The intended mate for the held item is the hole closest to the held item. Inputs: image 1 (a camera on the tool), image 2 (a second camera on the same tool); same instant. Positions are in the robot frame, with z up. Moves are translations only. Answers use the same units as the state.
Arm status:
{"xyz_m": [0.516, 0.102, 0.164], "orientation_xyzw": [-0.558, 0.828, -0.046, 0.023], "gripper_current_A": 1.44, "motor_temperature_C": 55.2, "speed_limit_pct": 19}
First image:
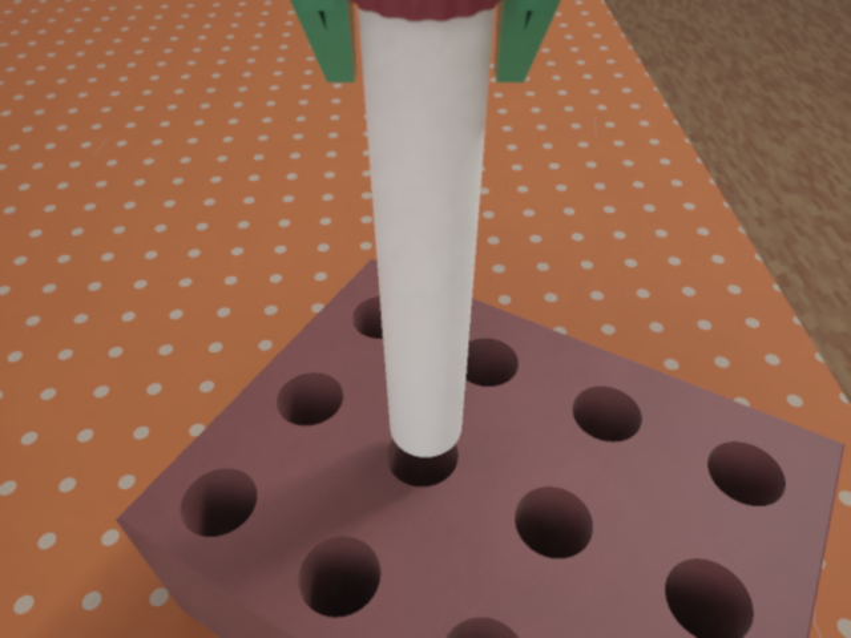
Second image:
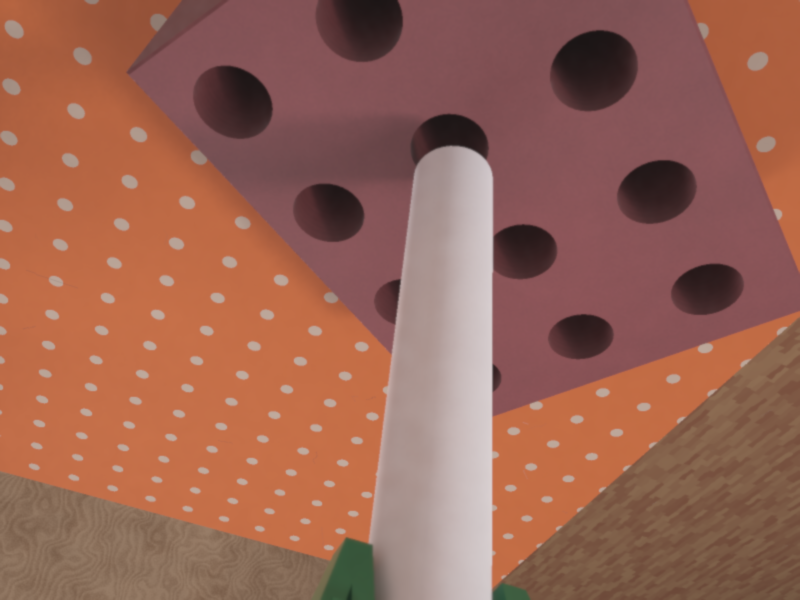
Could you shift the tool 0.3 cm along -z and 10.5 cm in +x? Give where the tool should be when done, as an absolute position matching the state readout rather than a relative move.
[0.621, 0.102, 0.161]
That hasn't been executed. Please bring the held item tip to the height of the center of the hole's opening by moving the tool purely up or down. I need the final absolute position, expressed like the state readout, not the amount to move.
[0.516, 0.102, 0.152]
